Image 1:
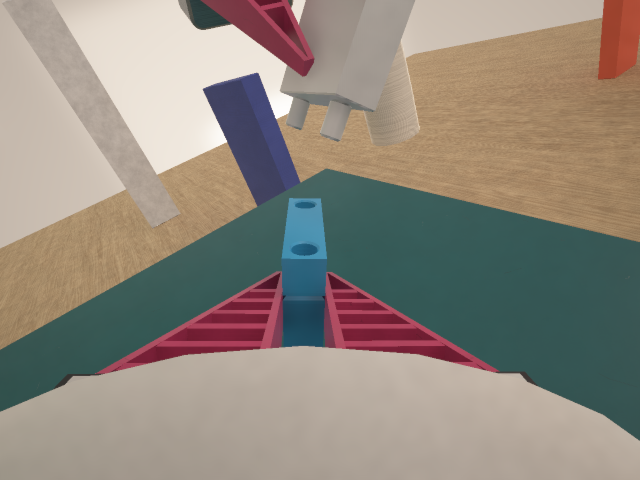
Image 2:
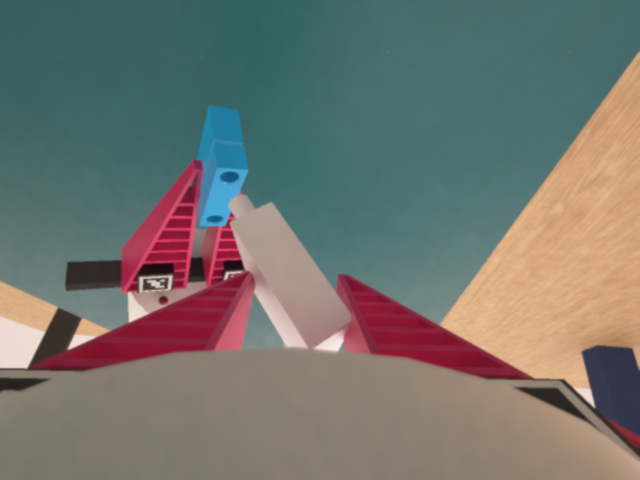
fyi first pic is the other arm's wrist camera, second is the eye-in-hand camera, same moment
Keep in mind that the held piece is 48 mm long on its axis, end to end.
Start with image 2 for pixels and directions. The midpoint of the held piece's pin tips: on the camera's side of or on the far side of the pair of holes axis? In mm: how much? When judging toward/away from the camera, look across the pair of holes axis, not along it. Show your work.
Image 2: leading end at (244, 227), pair of holes at (221, 200)
Image 1: leading end at (309, 132), pair of holes at (304, 223)
Let g be the gap along the axis, d the offset away from image 2's camera, and s the offset to the right in image 2
s ≈ 6.5 mm
In image 2 it looks 9.3 mm out along the axis: 0.85 g + 0.53 d - 0.01 s = 9.3
In image 1 it looks 28.4 mm out along the axis: 0.91 g - 0.4 d + 0.12 s = 28.4
Solving: g = 22.4 mm, d = -18.2 mm
Answer: camera's side, 18.2 mm
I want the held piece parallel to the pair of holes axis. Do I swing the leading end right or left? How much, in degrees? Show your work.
Leading end at (244, 227)
30 mm back along its center line: (291, 301)
If it were straight, that would be at (258, 315)
The difference has a component of 34.6 px right
At about 3.39 px/mm, that's 34.6 / 3.39 = 10.2 mm
Its tail end leans asin(10.2 / 30) = 20° that way, so its leading end points left
Answer: right, 20°
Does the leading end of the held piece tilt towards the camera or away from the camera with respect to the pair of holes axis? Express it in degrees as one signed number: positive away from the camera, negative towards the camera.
5
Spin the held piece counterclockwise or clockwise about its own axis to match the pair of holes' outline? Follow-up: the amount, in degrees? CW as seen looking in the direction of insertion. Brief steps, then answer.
Across its leading end, its midline runs from (236, 231) to (252, 223)
Matched to the pair of holes, that would run from (236, 229) to (252, 225)
So it's rolled about 20° counterclockwise
Answer: clockwise, 20°
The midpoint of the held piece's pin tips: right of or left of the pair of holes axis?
right
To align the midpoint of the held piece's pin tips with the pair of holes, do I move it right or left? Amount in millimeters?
left, 6.5 mm
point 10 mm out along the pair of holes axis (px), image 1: (305, 190)
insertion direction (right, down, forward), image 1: [-0.03, 0.89, 0.46]
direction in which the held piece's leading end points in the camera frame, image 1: [-0.32, 0.91, 0.25]
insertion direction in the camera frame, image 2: [-0.23, -0.89, 0.39]
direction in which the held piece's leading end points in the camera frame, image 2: [-0.55, -0.75, 0.37]
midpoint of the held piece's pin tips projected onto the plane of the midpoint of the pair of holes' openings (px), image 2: (235, 171)
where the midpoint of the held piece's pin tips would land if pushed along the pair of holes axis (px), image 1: (308, 200)
